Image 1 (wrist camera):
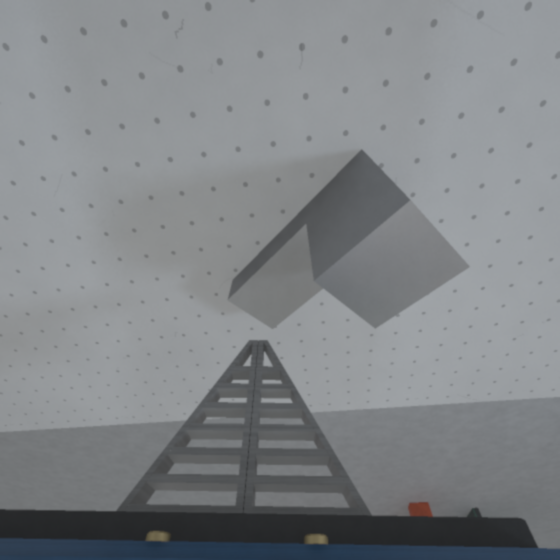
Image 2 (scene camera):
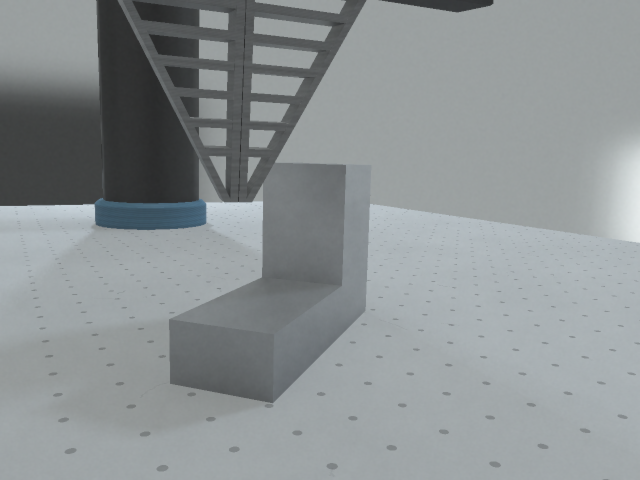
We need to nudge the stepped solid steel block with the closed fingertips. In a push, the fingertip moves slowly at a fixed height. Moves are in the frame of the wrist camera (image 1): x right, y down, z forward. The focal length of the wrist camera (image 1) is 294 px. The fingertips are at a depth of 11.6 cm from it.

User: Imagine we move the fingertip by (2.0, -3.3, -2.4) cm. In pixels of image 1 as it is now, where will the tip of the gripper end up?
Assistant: (316, 254)

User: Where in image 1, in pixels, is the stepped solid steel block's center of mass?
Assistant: (335, 247)

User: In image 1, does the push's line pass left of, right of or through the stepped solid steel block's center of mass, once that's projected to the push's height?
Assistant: Left of it

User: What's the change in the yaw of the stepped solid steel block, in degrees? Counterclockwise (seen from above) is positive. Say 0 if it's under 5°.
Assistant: -10

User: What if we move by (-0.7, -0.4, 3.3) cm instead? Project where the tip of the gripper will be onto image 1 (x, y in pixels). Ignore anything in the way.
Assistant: (250, 322)

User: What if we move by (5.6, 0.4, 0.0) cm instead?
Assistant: (400, 355)

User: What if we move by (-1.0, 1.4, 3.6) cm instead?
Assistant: (243, 355)

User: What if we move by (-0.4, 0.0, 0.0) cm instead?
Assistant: (249, 344)

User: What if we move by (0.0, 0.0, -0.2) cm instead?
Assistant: (258, 345)

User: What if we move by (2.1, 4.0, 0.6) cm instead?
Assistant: (311, 439)

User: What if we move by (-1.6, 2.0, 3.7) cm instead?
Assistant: (233, 367)
